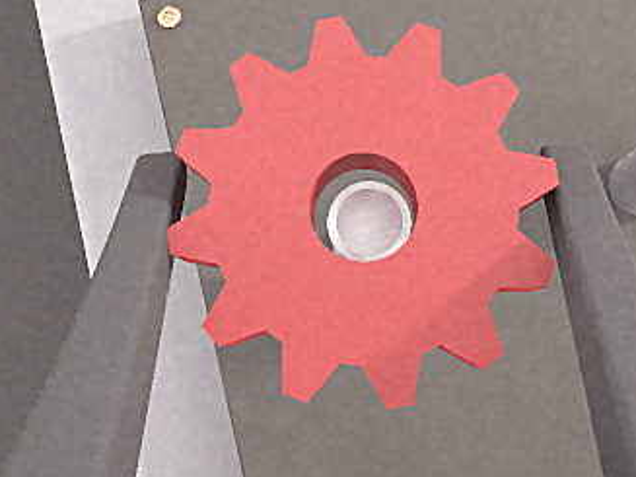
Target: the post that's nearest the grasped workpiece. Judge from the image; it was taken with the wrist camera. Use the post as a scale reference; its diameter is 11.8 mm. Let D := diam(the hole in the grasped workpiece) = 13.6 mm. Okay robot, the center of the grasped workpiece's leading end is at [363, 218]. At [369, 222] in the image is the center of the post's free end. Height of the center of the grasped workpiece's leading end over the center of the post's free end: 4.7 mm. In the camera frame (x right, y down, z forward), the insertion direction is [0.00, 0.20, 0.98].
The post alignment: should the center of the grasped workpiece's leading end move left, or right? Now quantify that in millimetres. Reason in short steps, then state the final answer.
Lower end at [363, 218], post at [369, 222]
Gap along the axis ≈ 4.7 mm
Pushed straight on, it lands at [363, 221]
Its miss has a component of 6.2 px left
Scale that way ≈ 7.12 px/mm
Offset = 6.2 / 7.12 = 0.9 mm
So: 0.9 mm right
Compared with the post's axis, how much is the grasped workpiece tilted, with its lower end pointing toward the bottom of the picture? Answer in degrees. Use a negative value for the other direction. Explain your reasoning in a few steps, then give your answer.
Lower end at [363, 218]
10 mm back along its center line: [363, 210]
If it were straight, that would be at [364, 210]
The difference has a component of 0.0 px toward the bottom of the picture
At about 7.76 px/mm, that's 0.0 / 7.76 = 0.0 mm
Its top leans asin(0.0 / 10) = 0° that way
So: 0
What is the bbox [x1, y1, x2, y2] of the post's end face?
[336, 188, 402, 255]
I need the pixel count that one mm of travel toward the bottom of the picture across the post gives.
7.1
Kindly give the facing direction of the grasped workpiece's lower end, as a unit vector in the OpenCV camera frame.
[0.01, 0.20, 0.98]
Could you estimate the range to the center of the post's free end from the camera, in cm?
17.4 cm
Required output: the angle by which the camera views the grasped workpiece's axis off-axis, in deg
6
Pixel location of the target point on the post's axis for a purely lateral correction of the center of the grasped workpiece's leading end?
[369, 218]
